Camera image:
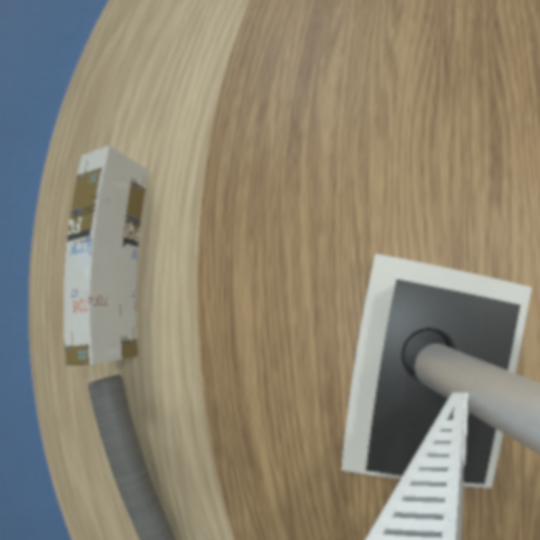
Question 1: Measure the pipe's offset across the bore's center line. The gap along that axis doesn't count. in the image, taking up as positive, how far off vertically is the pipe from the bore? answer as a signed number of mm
-4 mm
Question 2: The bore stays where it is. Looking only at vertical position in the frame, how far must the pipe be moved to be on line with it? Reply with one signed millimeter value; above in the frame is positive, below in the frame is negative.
+4 mm
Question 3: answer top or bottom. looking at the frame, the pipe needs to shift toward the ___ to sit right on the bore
top
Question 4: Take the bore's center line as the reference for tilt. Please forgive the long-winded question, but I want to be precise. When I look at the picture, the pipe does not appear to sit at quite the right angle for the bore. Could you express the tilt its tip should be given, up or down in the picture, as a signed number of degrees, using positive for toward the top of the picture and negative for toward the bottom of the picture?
-7°
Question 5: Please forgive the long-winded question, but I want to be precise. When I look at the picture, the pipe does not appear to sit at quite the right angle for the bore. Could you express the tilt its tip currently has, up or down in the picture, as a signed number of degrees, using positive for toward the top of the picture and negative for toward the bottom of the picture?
+7°
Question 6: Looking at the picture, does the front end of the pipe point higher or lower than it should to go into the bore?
higher
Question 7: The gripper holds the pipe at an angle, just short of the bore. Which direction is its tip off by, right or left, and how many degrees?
Left, 20 degrees
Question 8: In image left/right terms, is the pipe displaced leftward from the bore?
No
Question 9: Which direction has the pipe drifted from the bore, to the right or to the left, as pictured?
It has drifted to the right.
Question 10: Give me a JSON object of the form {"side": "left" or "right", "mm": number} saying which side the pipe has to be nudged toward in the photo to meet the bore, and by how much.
{"side": "left", "mm": 2}
